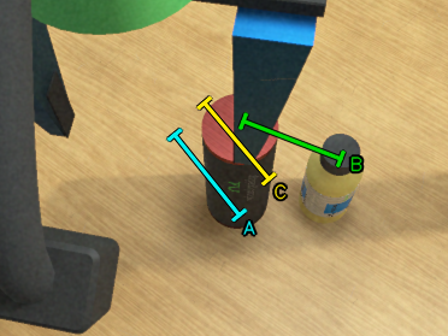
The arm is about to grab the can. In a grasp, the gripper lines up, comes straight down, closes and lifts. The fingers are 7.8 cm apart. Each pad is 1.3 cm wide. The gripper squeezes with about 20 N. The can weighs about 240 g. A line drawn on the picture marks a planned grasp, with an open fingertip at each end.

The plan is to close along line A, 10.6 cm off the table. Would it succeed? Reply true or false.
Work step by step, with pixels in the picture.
Open fingertips: (174, 134) and (239, 215)
Way in: clear.
The fingers overlap it by 2.8 cm from their tips.
They only catch its edge, so the first finger pushes it aside.
Answer: false
